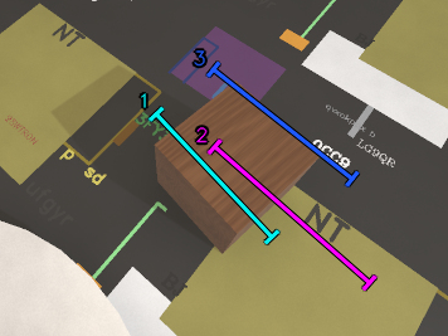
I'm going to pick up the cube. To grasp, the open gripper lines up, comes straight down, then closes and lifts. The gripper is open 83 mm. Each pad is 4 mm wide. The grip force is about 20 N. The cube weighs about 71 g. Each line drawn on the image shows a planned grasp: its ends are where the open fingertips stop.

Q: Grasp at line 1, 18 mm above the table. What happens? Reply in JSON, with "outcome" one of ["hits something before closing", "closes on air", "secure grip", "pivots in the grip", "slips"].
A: {"outcome": "secure grip"}
